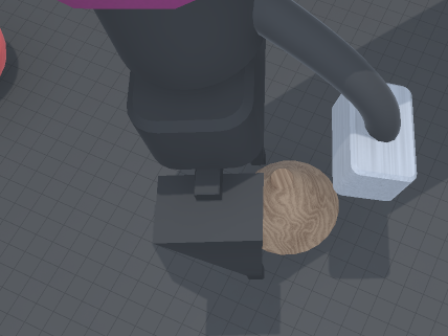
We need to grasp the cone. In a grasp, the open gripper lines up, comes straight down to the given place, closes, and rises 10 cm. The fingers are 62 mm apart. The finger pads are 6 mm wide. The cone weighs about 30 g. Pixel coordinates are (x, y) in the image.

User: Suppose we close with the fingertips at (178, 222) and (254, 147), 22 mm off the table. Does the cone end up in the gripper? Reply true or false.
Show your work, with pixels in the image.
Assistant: Way in: clear.
Between the pads: nothing. They close 13 mm to the side of it.
Answer: false
